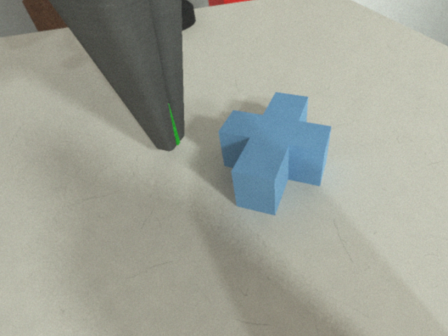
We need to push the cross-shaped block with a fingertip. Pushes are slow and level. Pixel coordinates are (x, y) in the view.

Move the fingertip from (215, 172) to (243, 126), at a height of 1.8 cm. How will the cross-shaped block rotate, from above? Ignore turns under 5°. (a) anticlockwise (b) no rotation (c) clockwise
c

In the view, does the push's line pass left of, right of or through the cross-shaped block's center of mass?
Left of it

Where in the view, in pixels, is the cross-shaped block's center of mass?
(275, 147)

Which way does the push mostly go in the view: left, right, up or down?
up
